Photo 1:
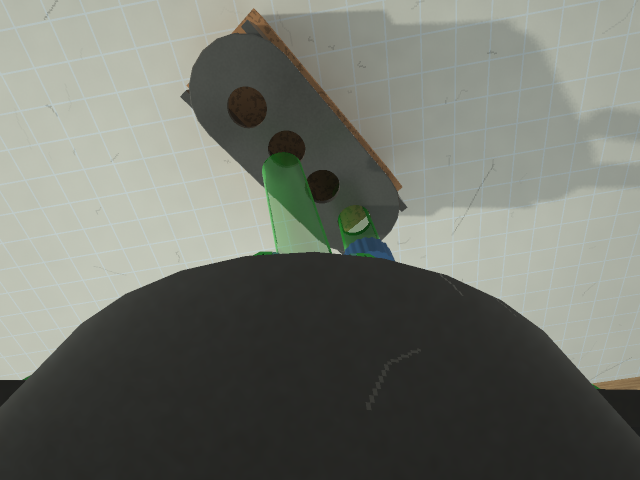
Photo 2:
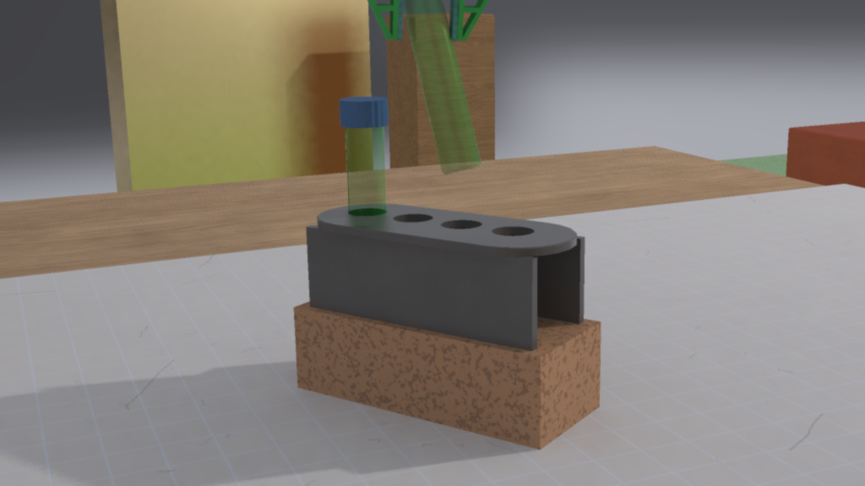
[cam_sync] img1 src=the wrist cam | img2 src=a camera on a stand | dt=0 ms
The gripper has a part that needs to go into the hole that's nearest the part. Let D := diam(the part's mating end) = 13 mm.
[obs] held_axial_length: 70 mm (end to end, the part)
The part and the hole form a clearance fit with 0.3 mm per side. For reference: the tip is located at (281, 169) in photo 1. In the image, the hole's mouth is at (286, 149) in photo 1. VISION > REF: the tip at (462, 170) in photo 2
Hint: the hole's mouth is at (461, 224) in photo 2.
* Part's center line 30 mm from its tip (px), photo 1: (297, 226)
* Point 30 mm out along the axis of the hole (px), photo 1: (283, 174)
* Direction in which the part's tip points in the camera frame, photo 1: [-0.20, -0.66, 0.73]
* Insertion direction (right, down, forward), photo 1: [-0.04, -0.47, 0.88]
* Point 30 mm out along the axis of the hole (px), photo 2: (460, 133)
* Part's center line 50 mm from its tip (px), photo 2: (426, 20)
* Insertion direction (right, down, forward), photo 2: [0.02, 0.97, 0.24]
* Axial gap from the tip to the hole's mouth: 17.5 mm
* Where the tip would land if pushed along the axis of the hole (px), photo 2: (463, 222)
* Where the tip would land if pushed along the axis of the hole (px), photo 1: (284, 155)

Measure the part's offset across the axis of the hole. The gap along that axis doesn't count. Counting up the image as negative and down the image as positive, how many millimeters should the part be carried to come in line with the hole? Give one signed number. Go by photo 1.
-2.1 mm

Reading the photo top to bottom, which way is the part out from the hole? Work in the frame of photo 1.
Toward the bottom

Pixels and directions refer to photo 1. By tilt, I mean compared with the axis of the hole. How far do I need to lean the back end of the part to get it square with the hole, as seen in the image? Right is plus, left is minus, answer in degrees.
-9.4°

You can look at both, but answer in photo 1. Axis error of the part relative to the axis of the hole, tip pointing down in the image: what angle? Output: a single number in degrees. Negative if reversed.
-13.7

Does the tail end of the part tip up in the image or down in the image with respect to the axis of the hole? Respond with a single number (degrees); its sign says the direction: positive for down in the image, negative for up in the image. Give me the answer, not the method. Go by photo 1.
13.7
